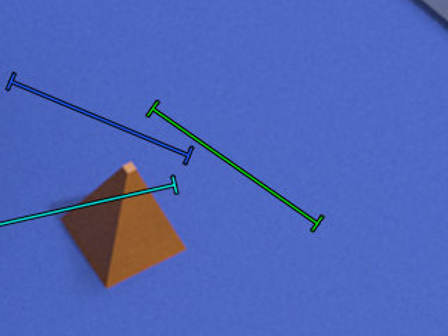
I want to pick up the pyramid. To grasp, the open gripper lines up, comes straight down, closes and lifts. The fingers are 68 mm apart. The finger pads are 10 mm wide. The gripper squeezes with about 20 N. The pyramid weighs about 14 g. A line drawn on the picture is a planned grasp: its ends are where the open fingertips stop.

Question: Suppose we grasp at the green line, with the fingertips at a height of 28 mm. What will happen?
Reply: The fingers miss it, and close on air.
